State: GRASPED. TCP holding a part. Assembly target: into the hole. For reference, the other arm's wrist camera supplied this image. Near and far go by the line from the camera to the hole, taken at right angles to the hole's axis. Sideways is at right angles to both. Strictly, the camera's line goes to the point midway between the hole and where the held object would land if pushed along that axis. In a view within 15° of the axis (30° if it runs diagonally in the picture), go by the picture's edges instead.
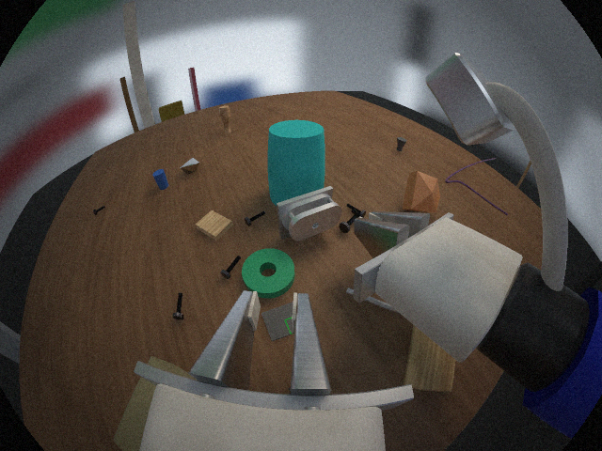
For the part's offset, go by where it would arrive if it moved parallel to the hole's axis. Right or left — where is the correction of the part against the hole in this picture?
Left
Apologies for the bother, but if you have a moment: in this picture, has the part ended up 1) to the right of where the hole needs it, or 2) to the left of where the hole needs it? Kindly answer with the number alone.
1
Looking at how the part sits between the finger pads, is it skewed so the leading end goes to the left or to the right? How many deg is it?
Hard to tell from this view: somewhere between 23° left and 6° right. A closer look or another angle would help.
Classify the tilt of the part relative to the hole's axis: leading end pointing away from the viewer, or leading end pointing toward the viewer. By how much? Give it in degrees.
Unclear from this view: somewhere between 10° toward and 31° away. A closer look or another angle would help.
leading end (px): (352, 210)
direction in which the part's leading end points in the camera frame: [-0.49, -0.64, 0.60]
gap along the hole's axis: 13 mm
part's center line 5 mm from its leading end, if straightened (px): (356, 213)
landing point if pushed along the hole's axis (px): (343, 201)
